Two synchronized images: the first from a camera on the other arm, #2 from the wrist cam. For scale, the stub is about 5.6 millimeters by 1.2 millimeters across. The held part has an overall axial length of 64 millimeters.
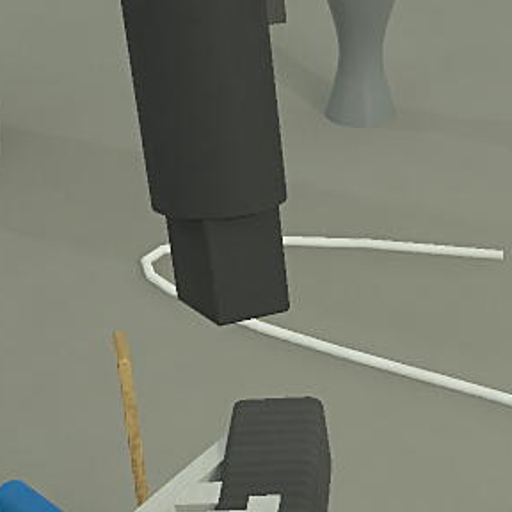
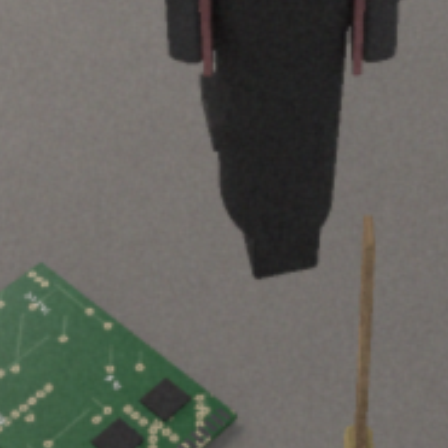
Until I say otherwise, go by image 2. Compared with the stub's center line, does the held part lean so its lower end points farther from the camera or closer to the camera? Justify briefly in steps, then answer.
If it were straight, the held part would be seen about 44° from end-on
It's seen about 28° from end-on
Its rear end leans 44 - 28 = 16° closer to the camera, so its lower end points farther from the camera
Final answer: Farther

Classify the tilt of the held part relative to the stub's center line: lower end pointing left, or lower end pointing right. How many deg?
2 deg left

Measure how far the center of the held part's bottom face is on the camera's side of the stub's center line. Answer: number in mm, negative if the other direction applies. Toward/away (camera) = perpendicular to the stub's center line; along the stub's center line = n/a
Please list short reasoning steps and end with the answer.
Image 2: lower end at (274, 229), stub at (369, 230)
Image 1: lower end at (232, 305), stub at (121, 344)
Let g be the gap along the axis, d the offset away from image 2's camera, and s the offset to the right in image 2
s ≈ -11.7 mm
In image 2 it looks -0.6 mm out along the axis: 0.69 g + 0.72 d + 0.03 s = -0.6
In image 1 it looks 2.6 mm out along the axis: 0.84 g - 0.54 d + 0.01 s = 2.6
Solving: g = 1.9 mm, d = -2.1 mm
Final answer: 2.1

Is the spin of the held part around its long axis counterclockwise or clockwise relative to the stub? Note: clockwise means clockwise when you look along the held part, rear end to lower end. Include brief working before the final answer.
Across its lower end, its midline runs from (243, 236) to (306, 223)
Matched to the stub, that would run from (242, 229) to (307, 229)
So it's rolled about 13° counterclockwise
Final answer: Counterclockwise

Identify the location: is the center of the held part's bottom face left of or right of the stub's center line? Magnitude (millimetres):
11.7 mm left
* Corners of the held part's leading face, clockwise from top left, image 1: (176, 300), (246, 285), (292, 311), (217, 327)
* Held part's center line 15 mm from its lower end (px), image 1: (213, 158)
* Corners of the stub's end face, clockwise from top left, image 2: (363, 213), (373, 213), (375, 246), (365, 246)
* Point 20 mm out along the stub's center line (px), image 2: (374, 109)
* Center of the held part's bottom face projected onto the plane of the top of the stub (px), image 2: (275, 240)
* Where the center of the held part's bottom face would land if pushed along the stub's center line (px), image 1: (233, 321)

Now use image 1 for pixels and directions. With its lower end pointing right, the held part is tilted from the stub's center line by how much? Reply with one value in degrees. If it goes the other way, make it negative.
2
